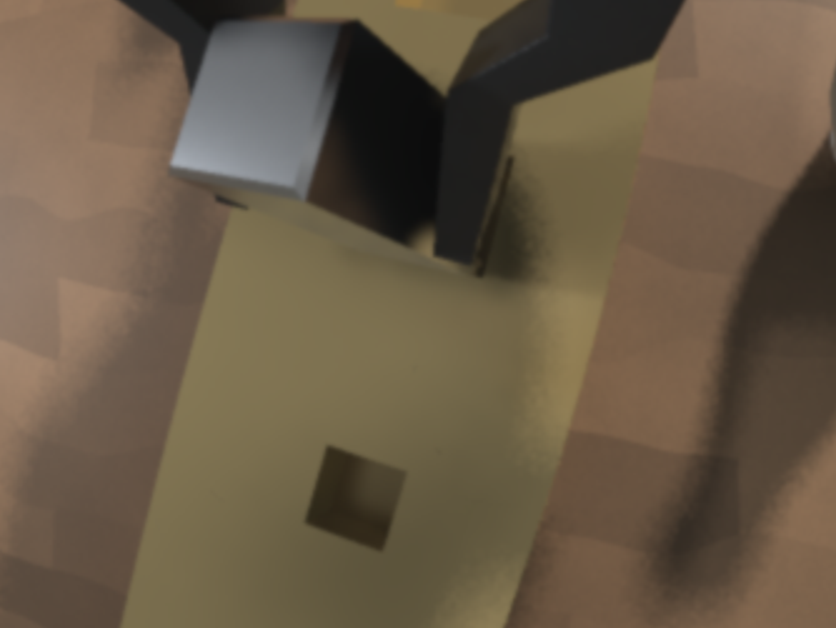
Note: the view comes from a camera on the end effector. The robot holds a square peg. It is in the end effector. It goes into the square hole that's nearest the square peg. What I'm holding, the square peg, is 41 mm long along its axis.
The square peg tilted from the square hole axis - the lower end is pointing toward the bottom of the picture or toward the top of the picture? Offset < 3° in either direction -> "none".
Down
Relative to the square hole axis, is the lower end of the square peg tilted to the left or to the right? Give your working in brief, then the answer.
Lower end at (432, 203)
30 mm back along its center line: (315, 133)
If it were straight, that would be at (371, 143)
The difference has a component of 58.3 px to the left
At about 9.14 px/mm, that's 58.3 / 9.14 = 6.4 mm
Its tail end leans asin(6.4 / 30) = 12° that way, so its lower end points to the right
So: Right
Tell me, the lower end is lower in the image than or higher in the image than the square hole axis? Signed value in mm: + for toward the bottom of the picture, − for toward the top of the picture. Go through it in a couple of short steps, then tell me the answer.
Lower end at (432, 203), square hole at (439, 202)
Gap along the axis ≈ 3.7 mm
Pushed straight in, it lands at (437, 208)
Its miss has a component of 5.8 px toward the bottom of the picture
Scale that way ≈ 6.84 px/mm
Offset = 5.8 / 6.84 = 0.8 mm
So: 0.8
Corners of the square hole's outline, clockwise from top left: (397, 131), (514, 156), (482, 278), (364, 247)
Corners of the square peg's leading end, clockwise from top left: (398, 142), (497, 157), (469, 269), (369, 247)
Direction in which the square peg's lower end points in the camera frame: [0.49, 0.21, 0.84]
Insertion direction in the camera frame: [0.30, 0.16, 0.94]
